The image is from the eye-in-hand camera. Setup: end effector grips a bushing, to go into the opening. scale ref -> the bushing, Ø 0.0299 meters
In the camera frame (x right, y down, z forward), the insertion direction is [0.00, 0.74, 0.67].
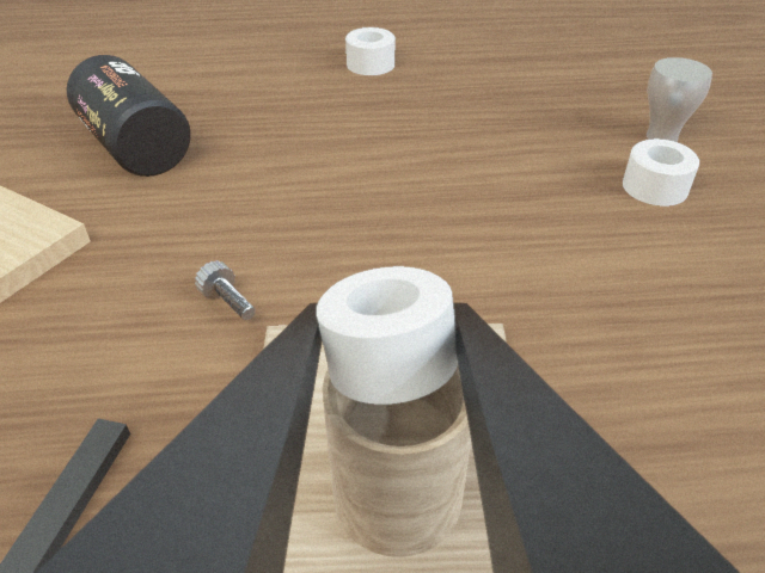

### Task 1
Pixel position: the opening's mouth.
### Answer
(399, 386)

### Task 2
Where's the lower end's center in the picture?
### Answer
(393, 363)

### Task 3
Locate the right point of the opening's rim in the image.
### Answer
(464, 387)

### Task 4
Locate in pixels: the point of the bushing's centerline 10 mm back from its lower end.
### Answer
(387, 326)

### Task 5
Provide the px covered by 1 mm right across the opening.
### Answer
4.2

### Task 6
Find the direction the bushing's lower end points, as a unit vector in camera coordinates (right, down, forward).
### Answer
[0.13, 0.88, 0.46]

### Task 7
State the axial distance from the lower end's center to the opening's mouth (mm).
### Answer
7 mm

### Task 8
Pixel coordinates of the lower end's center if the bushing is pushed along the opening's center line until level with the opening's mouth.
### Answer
(393, 382)

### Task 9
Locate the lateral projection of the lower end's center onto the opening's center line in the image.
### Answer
(400, 367)

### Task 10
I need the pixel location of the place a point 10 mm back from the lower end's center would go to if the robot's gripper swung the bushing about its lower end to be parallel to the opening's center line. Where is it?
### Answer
(393, 333)

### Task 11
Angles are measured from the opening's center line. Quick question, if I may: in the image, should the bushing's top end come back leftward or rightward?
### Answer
It should come back 8° rightward.

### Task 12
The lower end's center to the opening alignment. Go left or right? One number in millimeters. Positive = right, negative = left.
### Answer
+2

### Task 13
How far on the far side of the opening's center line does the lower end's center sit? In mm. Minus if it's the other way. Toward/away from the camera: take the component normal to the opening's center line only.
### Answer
+1

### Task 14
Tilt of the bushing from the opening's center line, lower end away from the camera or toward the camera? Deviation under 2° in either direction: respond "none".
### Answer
Toward
